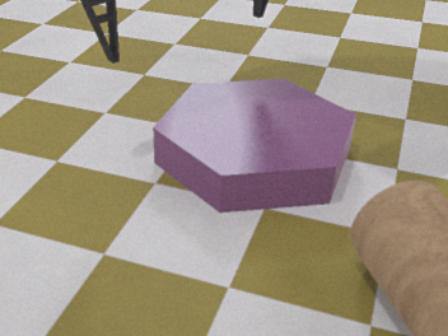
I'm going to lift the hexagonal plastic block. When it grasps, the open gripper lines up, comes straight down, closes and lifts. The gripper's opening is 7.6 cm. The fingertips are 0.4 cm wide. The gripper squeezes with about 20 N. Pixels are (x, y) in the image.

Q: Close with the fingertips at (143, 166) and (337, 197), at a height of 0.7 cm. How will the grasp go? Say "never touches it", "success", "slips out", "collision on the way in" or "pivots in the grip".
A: slips out
